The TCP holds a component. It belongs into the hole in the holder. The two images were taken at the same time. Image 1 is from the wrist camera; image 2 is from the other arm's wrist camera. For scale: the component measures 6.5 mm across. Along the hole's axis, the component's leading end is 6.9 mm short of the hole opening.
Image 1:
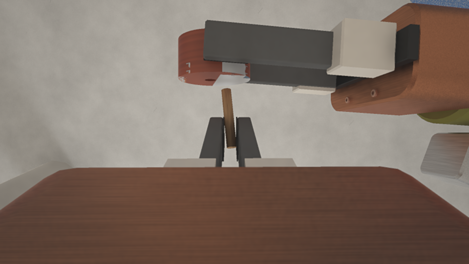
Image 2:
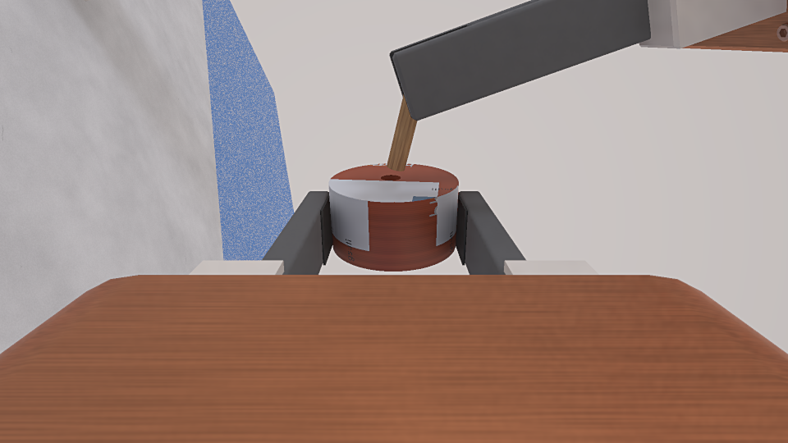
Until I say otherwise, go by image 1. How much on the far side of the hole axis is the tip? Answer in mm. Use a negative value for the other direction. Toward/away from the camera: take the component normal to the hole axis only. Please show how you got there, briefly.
Image 1: tip at (226, 90), hole at (210, 80)
Image 2: tip at (395, 167), hole at (390, 177)
Let g be the gap along the axis, d the offset away from image 1's camera, and s the offset to the right in image 1
s ≈ 10.6 mm
In image 1 it looks 6.4 mm out along the axis: 0.98 g + 0.19 d - 0.01 s = 6.4
In image 2 it looks 1.8 mm across the axis (right is positive): -1.0 d + 0.01 s = 1.8
Solving: g = 7.0 mm, d = -1.7 mm
Answer: -1.7
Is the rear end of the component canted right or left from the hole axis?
Right
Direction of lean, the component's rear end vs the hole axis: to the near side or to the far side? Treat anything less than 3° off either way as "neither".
Near side
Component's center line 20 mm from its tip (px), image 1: (228, 118)
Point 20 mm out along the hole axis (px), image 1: (210, 109)
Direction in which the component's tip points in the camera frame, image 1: [-0.10, -0.97, 0.23]
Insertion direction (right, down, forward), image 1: [0.00, -1.00, 0.00]
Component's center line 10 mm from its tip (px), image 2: (402, 140)
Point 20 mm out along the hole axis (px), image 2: (390, 124)
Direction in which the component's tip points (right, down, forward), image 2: [-0.23, 0.87, 0.44]
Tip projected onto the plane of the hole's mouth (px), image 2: (395, 186)
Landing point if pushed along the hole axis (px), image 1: (226, 79)
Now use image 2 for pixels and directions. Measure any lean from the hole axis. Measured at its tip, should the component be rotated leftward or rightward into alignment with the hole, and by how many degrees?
Rightward, 14°
